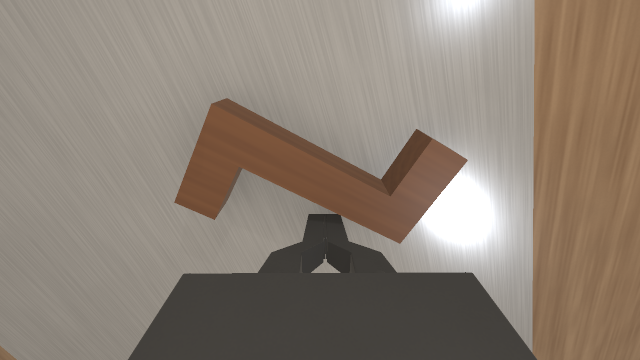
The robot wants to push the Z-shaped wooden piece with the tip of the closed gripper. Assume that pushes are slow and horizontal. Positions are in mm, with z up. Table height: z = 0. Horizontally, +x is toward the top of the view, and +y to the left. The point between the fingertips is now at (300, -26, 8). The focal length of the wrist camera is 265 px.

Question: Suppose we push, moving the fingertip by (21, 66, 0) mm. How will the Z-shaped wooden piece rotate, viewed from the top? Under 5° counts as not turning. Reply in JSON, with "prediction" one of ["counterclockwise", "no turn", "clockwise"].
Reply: {"prediction": "clockwise"}
